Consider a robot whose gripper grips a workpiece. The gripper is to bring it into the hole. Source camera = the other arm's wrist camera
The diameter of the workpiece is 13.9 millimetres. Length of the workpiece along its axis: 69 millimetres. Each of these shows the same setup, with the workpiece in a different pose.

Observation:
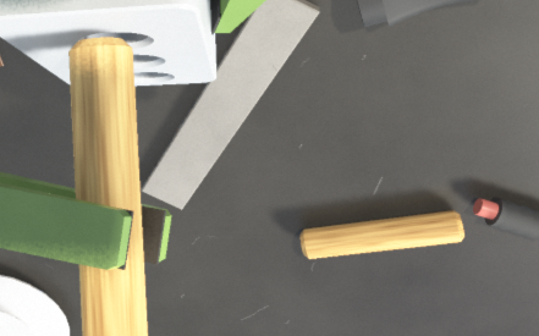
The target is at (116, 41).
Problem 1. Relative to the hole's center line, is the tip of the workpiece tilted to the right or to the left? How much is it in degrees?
2° left
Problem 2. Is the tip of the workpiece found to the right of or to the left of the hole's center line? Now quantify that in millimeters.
4 mm left
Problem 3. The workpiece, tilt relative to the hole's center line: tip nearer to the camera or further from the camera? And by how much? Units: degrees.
5° nearer
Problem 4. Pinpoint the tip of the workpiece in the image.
(100, 41)

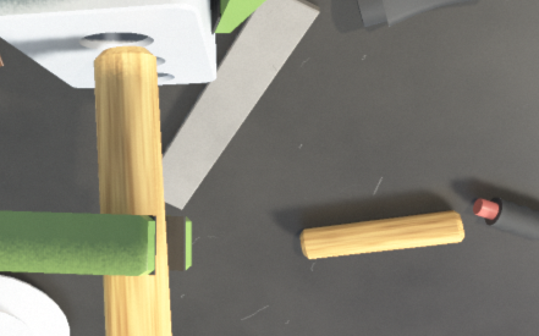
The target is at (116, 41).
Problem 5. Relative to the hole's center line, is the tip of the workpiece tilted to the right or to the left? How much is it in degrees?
2° left
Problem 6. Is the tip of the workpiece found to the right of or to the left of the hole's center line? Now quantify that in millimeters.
2 mm right
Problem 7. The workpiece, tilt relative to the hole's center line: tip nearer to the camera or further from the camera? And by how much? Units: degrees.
1° nearer
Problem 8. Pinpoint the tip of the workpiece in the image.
(124, 50)

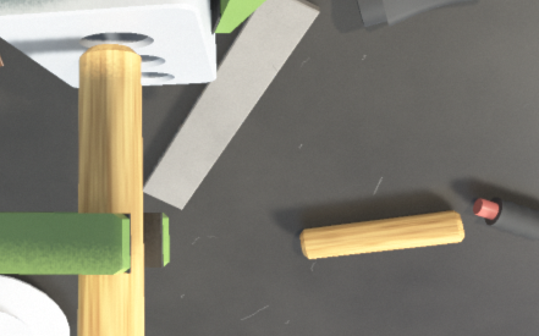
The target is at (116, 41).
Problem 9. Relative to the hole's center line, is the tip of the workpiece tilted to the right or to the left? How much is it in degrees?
0°
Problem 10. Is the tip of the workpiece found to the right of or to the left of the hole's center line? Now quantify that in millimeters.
1 mm left
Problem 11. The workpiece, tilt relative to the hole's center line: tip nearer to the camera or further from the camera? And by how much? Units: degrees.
3° further
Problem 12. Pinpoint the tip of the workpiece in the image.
(110, 50)

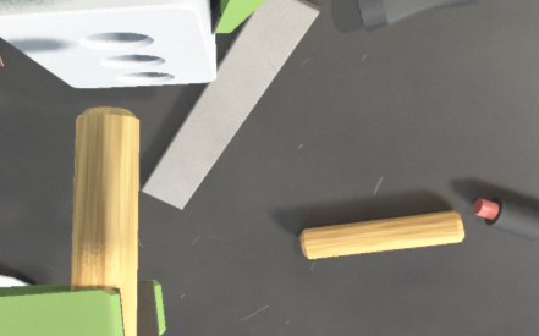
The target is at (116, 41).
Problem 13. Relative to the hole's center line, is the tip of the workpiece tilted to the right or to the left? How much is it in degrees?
2° right
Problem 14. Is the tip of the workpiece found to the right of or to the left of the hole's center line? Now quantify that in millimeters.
2 mm left
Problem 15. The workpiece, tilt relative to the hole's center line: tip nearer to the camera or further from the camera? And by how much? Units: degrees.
3° further
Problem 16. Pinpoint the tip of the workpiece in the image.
(107, 111)

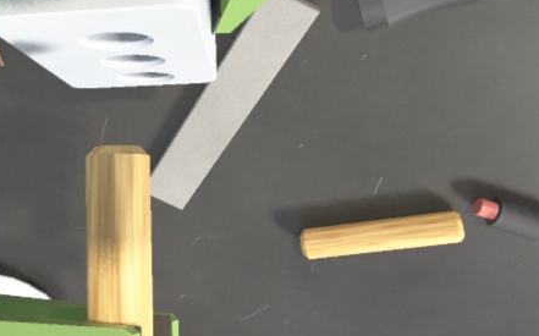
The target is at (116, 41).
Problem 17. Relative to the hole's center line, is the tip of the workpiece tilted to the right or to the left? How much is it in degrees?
0°
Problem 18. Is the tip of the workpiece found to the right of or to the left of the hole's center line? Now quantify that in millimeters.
0 mm
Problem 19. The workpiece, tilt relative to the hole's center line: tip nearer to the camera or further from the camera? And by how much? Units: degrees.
0°
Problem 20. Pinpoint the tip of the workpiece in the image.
(117, 147)

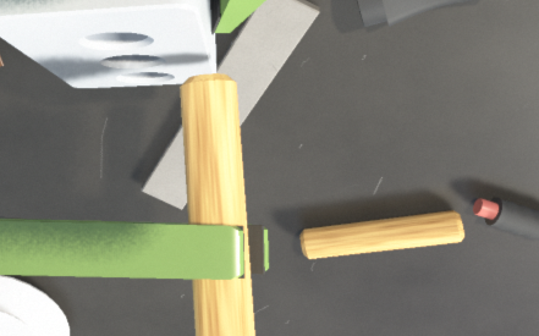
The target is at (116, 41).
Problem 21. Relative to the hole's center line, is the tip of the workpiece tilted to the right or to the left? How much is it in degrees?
2° left
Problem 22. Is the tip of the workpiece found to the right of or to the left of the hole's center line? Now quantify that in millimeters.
21 mm right
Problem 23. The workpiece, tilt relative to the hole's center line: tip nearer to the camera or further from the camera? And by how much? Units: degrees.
1° nearer
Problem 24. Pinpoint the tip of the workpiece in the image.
(207, 77)

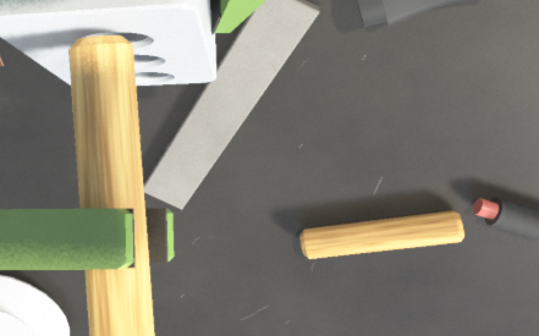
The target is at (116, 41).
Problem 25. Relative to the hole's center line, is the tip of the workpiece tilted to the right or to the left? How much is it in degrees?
4° left
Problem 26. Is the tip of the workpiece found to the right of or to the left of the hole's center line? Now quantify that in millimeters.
4 mm left
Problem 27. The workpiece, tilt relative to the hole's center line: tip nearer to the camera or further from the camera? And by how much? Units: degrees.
7° nearer
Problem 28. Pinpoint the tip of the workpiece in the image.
(100, 38)

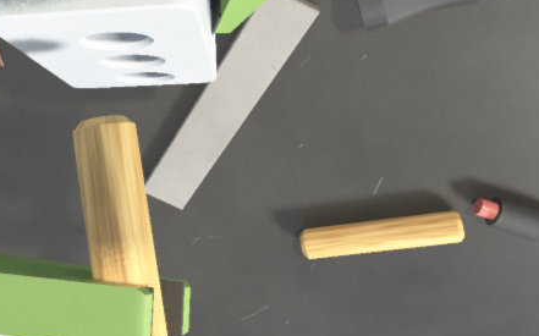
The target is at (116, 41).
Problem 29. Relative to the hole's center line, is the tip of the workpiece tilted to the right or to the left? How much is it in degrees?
8° left
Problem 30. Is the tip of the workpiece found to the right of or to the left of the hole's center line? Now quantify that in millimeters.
3 mm left
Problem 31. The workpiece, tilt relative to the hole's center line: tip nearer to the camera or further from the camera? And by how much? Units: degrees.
1° further
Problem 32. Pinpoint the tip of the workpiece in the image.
(102, 120)
